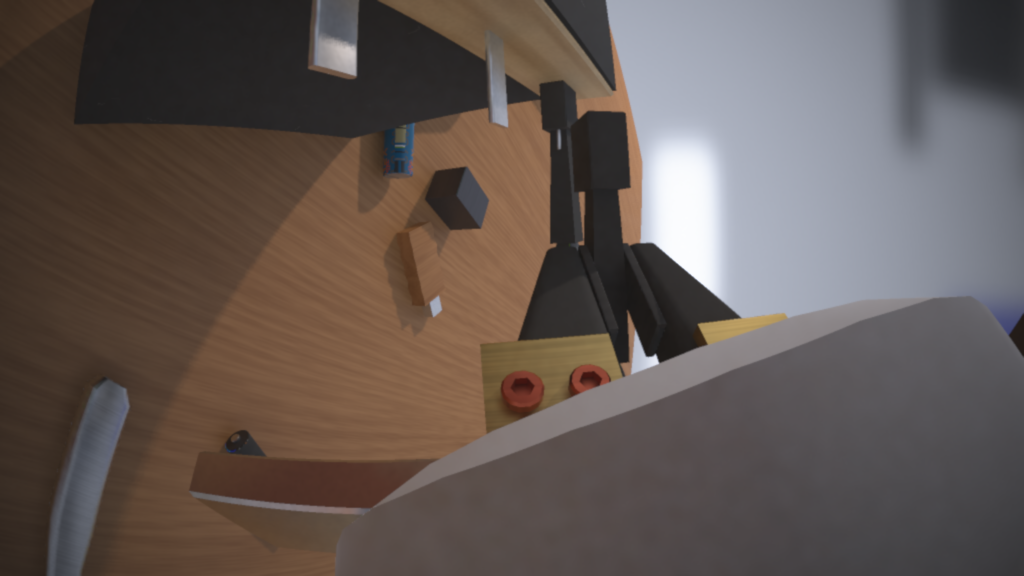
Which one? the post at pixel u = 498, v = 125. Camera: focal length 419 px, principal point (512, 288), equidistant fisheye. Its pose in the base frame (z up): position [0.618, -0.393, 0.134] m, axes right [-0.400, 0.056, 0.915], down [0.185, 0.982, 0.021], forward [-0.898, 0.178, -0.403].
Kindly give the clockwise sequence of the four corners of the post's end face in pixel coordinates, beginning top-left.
(487, 123), (494, 122), (509, 127), (503, 128)
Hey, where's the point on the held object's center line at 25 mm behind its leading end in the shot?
(603, 250)
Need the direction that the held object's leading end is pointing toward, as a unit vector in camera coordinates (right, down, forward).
[-0.05, -0.98, -0.17]
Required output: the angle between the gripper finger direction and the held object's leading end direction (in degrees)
57°
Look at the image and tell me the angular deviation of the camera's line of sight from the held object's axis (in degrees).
77°
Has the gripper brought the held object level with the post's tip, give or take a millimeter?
yes
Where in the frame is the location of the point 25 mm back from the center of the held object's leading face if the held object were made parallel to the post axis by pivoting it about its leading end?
(603, 250)
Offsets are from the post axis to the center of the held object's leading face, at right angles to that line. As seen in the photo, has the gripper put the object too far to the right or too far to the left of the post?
It has put it too far to the right.
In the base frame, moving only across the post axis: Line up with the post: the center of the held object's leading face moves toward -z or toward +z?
-z
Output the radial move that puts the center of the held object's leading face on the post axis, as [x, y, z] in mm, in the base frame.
[3.5, 0.0, -18.5]
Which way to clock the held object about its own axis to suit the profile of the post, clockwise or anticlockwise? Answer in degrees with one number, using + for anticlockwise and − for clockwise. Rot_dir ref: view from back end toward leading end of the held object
29
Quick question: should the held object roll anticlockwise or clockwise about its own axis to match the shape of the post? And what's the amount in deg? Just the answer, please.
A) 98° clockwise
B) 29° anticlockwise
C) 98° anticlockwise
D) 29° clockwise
B
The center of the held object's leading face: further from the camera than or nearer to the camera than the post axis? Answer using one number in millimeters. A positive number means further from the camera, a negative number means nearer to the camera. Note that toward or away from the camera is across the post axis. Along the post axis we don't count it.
-2.4
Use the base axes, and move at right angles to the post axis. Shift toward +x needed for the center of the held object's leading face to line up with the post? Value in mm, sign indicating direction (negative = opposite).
3.5
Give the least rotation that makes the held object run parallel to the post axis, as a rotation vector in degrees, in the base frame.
[0, 0, 0]
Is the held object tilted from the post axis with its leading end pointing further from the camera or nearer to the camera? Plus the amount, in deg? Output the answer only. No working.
0°
